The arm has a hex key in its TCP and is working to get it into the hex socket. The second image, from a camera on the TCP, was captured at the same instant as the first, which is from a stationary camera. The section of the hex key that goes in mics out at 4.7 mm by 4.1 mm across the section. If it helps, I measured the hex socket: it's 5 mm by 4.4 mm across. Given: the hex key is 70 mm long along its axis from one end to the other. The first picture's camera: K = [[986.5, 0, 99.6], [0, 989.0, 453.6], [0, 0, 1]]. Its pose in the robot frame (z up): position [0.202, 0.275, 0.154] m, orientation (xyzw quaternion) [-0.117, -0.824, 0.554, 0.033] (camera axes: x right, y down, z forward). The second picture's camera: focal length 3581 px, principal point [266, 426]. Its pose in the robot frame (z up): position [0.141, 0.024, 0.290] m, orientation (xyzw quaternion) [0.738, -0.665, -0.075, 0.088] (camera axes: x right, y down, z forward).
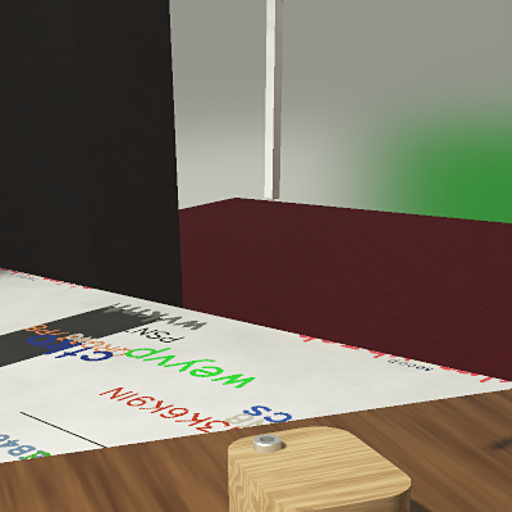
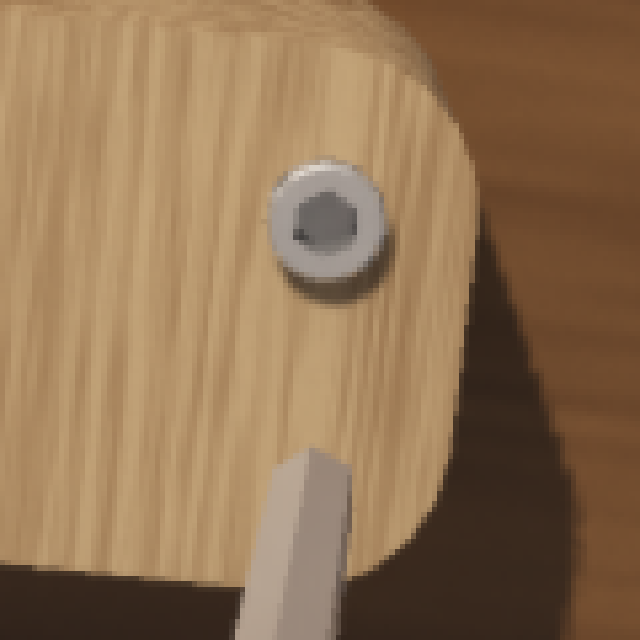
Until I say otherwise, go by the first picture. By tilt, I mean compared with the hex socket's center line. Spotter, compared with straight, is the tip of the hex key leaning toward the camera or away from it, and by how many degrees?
Away from the camera, 3°

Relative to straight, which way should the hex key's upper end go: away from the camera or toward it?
Its upper end should go away from the camera.

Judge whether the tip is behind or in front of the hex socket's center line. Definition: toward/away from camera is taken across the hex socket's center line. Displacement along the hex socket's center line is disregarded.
In front

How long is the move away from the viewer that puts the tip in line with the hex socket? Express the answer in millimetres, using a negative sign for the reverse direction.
1

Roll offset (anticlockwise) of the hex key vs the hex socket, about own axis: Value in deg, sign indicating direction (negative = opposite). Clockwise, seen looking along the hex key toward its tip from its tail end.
8

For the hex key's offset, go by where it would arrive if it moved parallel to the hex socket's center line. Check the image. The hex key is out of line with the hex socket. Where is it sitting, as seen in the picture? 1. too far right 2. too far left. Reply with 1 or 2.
1

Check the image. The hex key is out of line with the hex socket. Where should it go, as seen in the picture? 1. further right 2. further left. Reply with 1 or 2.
2
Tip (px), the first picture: [272, 197]
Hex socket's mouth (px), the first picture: [267, 439]
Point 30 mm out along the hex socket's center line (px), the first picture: [265, 343]
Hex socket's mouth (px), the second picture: [326, 224]
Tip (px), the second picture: [313, 489]
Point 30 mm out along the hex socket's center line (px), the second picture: [337, 307]
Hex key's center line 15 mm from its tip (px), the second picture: [299, 564]
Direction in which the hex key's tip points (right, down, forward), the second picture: [0.06, -0.22, 0.97]
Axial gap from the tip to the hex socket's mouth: 72 mm
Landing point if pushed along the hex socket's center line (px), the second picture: [293, 240]
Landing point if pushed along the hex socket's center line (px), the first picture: [274, 441]

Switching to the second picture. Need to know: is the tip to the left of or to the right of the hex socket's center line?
Left

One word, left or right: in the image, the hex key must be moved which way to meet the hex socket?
right

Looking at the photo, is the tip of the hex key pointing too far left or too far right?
It's pointing too far right.

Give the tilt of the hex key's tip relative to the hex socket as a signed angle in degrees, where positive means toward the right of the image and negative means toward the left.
+4°
